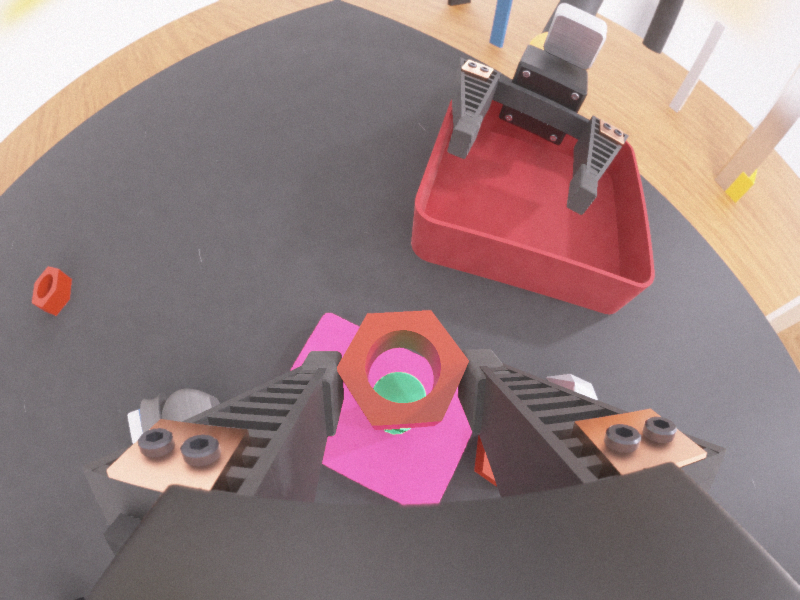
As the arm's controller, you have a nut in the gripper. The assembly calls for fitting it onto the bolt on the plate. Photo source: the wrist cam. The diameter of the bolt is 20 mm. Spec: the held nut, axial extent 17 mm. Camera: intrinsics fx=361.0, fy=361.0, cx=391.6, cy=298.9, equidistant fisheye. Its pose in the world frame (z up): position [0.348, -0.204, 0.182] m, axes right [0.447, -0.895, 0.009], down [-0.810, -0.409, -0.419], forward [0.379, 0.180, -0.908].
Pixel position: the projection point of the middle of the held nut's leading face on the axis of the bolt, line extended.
(399, 393)
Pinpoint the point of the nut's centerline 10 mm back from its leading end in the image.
(402, 371)
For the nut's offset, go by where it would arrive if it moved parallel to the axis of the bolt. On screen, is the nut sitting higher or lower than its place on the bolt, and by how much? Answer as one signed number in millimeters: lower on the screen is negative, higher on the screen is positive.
+5 mm
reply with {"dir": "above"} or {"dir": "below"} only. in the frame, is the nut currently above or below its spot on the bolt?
{"dir": "above"}
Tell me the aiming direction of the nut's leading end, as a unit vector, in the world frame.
[0.00, 0.00, -1.00]
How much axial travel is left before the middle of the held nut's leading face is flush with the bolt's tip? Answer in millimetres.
Can't tell exactly from nearly end-on: probably 1 to 15 mm. A look from the side would help.
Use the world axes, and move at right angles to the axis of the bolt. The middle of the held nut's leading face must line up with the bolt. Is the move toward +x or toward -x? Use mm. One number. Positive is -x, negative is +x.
5
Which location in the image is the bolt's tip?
(398, 398)
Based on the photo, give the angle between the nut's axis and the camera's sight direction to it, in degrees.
12°
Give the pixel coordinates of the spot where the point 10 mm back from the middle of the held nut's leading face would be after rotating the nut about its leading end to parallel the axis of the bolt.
(402, 371)
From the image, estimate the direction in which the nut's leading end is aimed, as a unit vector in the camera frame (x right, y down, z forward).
[-0.01, 0.42, 0.91]
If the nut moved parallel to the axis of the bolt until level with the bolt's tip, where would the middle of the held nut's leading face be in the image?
(400, 384)
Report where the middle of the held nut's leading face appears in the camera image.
(401, 378)
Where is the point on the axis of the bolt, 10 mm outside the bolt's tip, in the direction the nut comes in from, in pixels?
(399, 393)
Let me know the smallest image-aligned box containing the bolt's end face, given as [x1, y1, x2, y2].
[372, 373, 424, 424]
